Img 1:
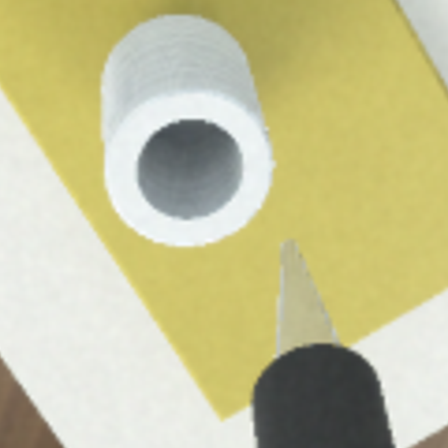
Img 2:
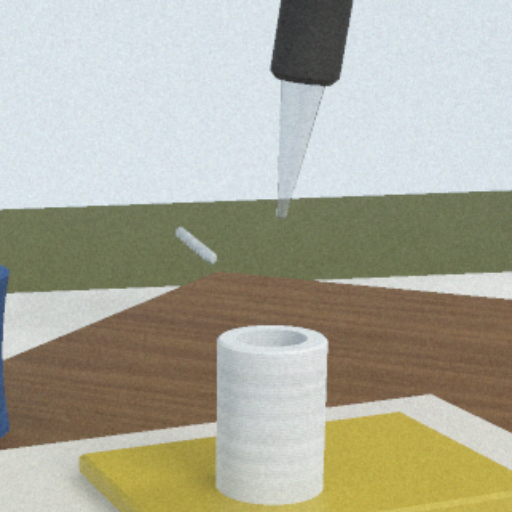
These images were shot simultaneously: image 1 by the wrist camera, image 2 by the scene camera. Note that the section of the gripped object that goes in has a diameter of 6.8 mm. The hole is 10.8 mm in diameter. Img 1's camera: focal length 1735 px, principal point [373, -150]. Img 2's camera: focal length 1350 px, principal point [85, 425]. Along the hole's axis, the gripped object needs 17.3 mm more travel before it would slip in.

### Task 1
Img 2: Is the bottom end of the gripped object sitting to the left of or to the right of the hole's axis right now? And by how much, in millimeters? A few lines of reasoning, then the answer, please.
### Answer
Leading end at [281, 217], hole at [272, 337]
Gap along the axis ≈ 17.3 mm
Pushed straight in, it lands at [278, 325]
Its miss has a component of 6.5 px right
Scale that way ≈ 6.45 px/mm
Offset = 6.5 / 6.45 = 1.0 mm
=> right, 1.0 mm
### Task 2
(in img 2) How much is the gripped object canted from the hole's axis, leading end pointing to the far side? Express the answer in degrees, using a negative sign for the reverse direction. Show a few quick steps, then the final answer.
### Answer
If it were straight, the gripped object would be seen about 81° from end-on
It's seen about 79° from end-on
Its rear end leans 81 - 79 = 2° to the near side, so its leading end points to the far side
=> 2
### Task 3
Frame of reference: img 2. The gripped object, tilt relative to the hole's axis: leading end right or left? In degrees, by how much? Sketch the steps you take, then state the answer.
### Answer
Leading end at [281, 217]
30 mm back along its center line: [314, 17]
If it were straight, that would be at [285, 15]
The difference has a component of 28.6 px right
At about 6.84 px/mm, that's 28.6 / 6.84 = 4.2 mm
Its rear end leans asin(4.2 / 30) = 8° that way, so its leading end points left
=> left, 8°
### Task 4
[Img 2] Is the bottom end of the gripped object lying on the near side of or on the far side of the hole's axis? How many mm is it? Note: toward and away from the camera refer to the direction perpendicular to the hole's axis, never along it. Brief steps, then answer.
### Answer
Img 2: leading end at [281, 217], hole at [272, 337]
Img 1: leading end at [289, 245], hole at [190, 169]
Let g be the gap along the axis, d the offset away from img 2's camera, and s the offset to the right in img 2
s ≈ 1.0 mm
In img 2 it looks 18.7 mm out along the axis: 0.97 g + 0.25 d = 18.7
In img 1 it looks 7.8 mm across the axis (right is positive): 1.0 d - 0.09 s = 7.8
Solving: g = 17.2 mm, d = 7.9 mm
=> far side, 7.9 mm
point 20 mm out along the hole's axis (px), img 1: [204, 257]
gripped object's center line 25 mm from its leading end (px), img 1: [321, 425]
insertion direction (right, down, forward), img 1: [-0.16, -0.22, 0.96]
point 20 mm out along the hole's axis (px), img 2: [274, 207]
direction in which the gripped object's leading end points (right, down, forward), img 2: [-0.11, 0.93, 0.35]
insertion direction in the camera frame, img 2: [0.02, 0.95, 0.31]
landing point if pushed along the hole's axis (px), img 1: [269, 170]
